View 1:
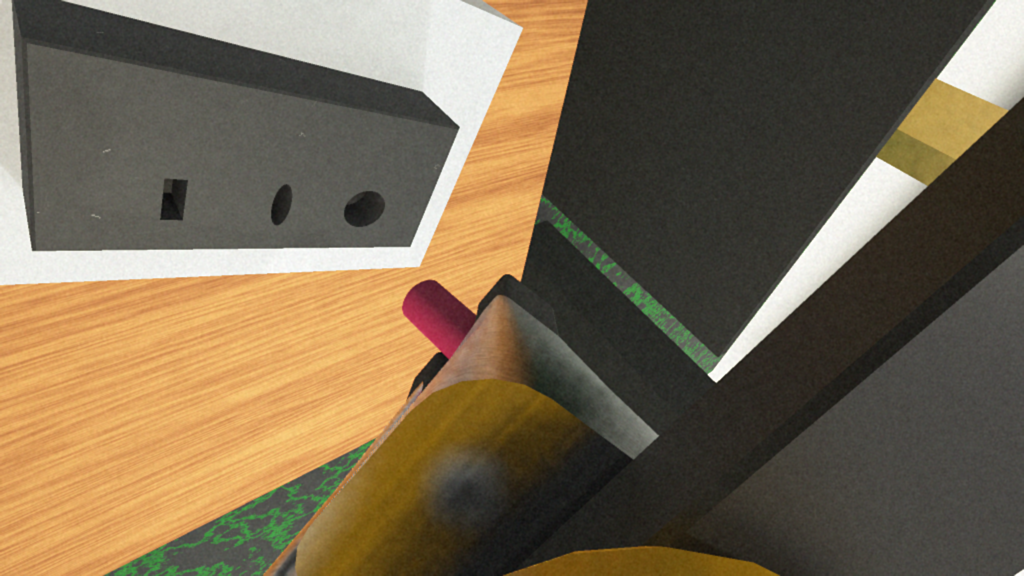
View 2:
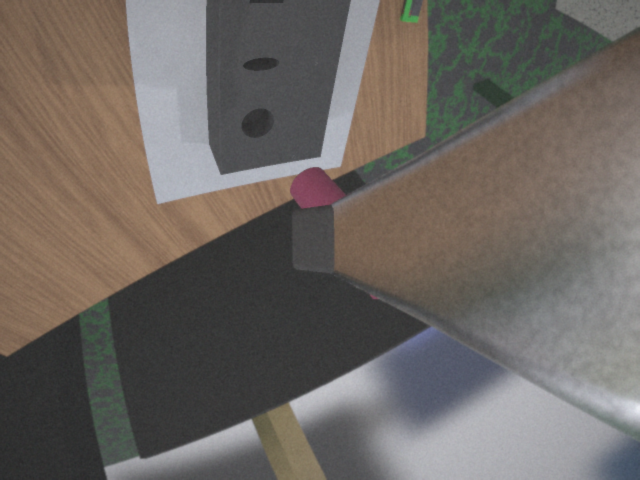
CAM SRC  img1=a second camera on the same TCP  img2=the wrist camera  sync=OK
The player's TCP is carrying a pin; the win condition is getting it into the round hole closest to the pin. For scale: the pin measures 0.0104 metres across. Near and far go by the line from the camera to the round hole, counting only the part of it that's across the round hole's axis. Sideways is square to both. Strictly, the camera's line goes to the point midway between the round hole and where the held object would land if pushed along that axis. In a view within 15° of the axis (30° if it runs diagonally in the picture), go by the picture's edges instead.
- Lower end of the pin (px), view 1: (420,298)
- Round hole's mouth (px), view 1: (364,209)
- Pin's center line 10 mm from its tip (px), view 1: (448,323)
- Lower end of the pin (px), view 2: (306,181)
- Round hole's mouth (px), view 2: (257,123)
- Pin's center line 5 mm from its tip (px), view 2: (316,194)
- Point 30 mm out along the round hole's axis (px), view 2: (291,178)
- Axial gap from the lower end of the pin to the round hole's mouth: 36.4 mm
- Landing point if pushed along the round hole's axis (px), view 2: (261,113)
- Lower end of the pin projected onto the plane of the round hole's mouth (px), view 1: (352,204)

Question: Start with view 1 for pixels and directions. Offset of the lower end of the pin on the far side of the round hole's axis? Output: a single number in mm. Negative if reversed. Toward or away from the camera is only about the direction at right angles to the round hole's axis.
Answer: -3.5

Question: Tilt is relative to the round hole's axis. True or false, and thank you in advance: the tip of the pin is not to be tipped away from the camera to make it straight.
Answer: True

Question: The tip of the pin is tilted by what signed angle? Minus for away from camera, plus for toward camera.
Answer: -4°

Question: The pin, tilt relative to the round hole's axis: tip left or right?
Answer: Left

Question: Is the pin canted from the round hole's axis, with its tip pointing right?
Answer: No

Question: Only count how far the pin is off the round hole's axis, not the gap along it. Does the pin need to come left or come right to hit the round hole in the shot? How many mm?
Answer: Right, 1.8 mm

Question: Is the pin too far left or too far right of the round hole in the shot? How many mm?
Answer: Left, 1.8 mm

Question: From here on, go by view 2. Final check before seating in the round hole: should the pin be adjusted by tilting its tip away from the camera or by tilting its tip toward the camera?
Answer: It should be adjusted by tilting its tip 7° away from the camera.

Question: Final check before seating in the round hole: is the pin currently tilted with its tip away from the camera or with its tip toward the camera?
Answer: It is tilted with its tip 7° toward the camera.

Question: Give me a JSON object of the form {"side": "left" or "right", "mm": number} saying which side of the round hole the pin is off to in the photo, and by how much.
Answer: {"side": "right", "mm": 2.9}

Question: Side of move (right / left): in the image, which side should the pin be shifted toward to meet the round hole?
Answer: Left
